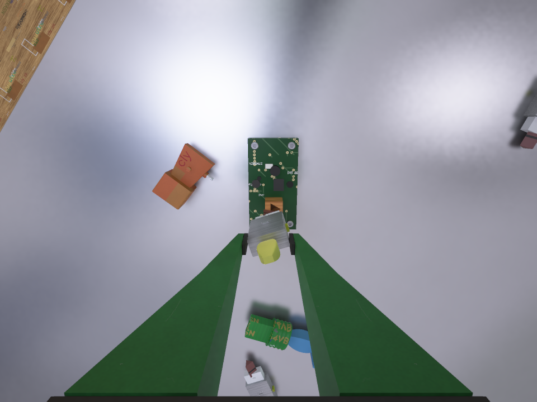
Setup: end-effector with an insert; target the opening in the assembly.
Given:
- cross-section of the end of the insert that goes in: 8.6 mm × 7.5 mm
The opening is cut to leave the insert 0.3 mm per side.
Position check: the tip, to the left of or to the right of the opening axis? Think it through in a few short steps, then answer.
Tip at (268, 213), opening at (273, 209)
Gap along the axis ≈ 4.2 mm
Pushed straight in, it lands at (268, 211)
Its miss has a component of 5.5 px to the left
Scale that way ≈ 1.29 px/mm
Offset = 5.5 / 1.29 = 4.3 mm
So: Left

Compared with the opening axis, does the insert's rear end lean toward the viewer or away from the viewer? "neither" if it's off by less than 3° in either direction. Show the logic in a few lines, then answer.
If it were straight, the insert would be seen about 18° from end-on
It's seen about 18° from end-on
Its rear end leans 18 - 18 = 0°
So: neither

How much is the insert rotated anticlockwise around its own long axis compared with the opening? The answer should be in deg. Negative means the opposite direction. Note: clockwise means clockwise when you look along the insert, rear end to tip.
18

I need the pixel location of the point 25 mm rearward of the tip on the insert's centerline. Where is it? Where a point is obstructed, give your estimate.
(268, 224)

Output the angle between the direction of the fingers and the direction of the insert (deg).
1

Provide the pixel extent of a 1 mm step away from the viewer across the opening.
1.2

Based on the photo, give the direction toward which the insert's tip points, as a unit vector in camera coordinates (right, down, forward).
[0.00, -0.27, 0.96]
